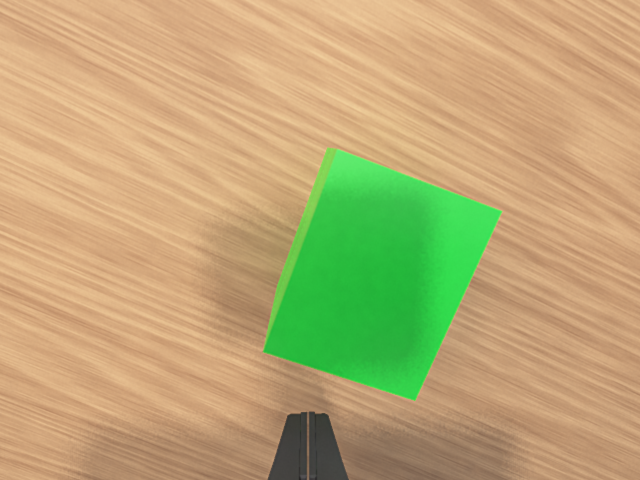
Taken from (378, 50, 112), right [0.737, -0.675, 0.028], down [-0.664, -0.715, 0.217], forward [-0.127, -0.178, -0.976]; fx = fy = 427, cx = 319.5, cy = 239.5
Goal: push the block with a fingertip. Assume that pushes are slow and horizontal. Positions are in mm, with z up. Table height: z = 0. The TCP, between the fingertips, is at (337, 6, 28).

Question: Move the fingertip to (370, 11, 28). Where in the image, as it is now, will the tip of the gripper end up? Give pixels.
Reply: (405, 312)

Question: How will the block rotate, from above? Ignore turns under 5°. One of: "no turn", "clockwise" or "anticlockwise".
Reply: anticlockwise

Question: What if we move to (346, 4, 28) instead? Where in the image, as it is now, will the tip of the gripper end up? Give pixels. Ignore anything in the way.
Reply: (347, 402)
